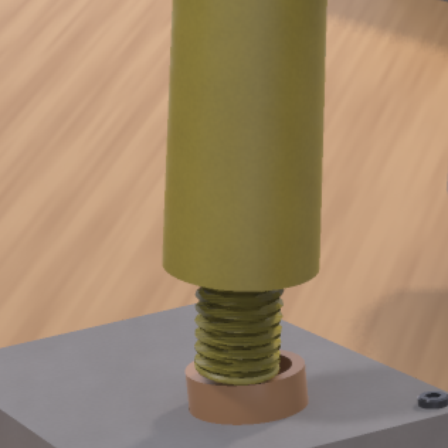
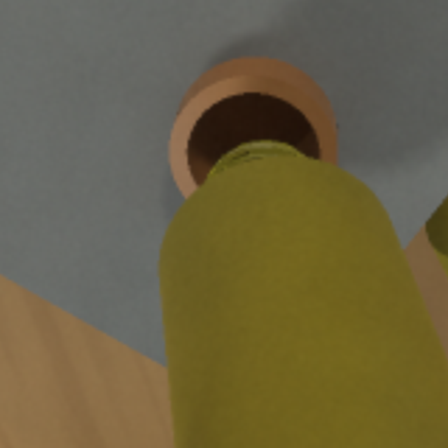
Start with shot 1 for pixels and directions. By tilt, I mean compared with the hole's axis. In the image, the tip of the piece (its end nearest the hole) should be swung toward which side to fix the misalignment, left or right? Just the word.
right
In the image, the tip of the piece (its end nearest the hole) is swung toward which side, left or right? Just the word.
left
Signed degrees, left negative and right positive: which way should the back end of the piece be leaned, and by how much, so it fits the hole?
-7°
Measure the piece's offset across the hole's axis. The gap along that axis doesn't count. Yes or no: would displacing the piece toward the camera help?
No
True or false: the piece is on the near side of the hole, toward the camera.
True
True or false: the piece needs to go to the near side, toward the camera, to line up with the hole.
False
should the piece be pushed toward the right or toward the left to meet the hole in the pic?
toward the right
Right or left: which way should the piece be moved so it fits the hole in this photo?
right
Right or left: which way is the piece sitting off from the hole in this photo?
left
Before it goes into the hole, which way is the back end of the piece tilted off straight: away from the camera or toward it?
The back end is tilted 4° toward the camera.
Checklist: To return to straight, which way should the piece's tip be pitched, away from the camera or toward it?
The tip should be pitched 4° toward the camera.
